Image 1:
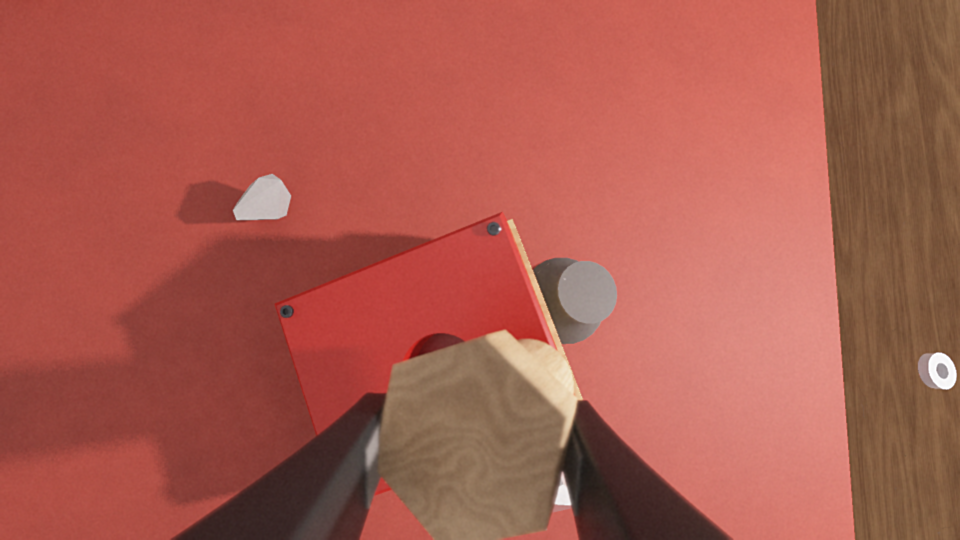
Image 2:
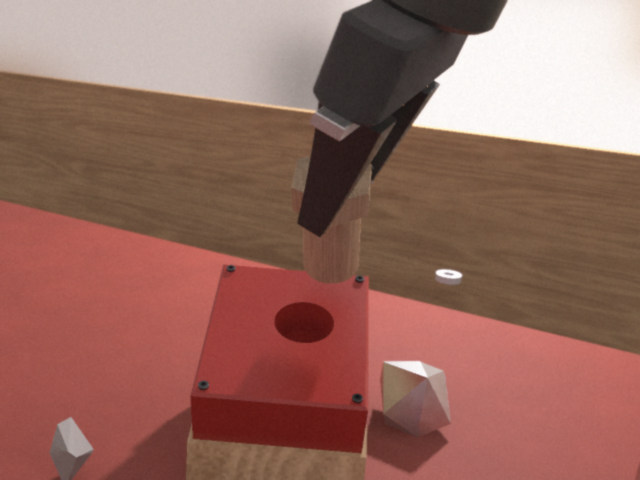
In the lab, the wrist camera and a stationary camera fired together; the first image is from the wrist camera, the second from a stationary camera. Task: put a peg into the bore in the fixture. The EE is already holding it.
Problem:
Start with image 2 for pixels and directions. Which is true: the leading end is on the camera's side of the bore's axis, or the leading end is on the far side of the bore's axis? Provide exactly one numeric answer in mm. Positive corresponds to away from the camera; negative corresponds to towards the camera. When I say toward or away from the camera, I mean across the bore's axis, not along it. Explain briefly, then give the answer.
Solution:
Image 2: leading end at [331, 263], bore at [304, 321]
Image 1: leading end at [527, 384], bore at [440, 375]
Let g be the gap along the axis, d the offset away from image 2's camera, and s the offset to the right in image 2
s ≈ 12.0 mm
In image 2 it looks 33.6 mm out along the axis: 0.73 g + 0.68 d - 0.01 s = 33.6
In image 1 it looks -22.4 mm out along the axis: 0.28 g - 0.93 d + 0.23 s = -22.4
Solving: g = 16.4 mm, d = 32.0 mm
Answer: +32.0

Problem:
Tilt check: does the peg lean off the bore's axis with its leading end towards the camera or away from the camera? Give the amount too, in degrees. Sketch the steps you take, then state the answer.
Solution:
If it were straight, the peg would be seen about 52° from end-on
It's seen about 43° from end-on
Its rear end leans 52 - 43 = 9° towards the camera, so its leading end points away from the camera
Answer: Away, 9°
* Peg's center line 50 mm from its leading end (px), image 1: [484, 424]
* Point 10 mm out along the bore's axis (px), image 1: [434, 379]
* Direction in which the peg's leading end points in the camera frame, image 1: [0.29, 0.06, 0.96]
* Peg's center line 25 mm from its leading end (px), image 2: [331, 231]
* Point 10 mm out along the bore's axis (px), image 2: [305, 308]
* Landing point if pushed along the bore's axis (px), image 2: [328, 285]
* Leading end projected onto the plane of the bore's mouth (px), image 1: [529, 376]
